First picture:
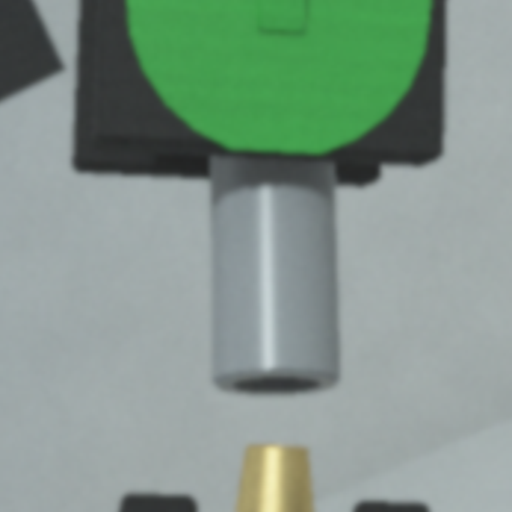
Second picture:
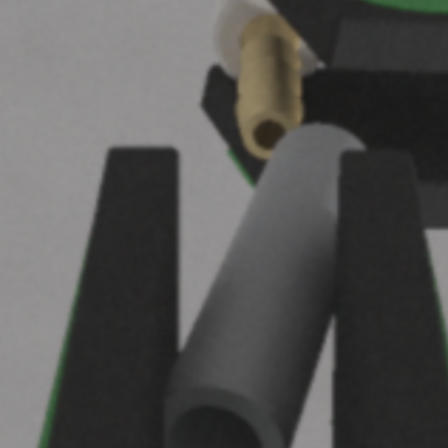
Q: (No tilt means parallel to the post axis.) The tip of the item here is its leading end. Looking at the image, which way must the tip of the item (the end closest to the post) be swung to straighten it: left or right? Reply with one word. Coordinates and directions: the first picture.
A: left
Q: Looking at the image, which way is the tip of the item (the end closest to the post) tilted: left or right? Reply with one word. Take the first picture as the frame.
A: right
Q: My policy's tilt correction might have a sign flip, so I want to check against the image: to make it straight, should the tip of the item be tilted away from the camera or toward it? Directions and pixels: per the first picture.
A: The tip should be tilted away from the camera.
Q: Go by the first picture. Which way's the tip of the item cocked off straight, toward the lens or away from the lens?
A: Toward
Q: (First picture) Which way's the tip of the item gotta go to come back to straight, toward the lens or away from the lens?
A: Away
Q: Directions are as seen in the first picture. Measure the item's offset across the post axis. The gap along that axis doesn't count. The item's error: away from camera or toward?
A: Toward the camera.
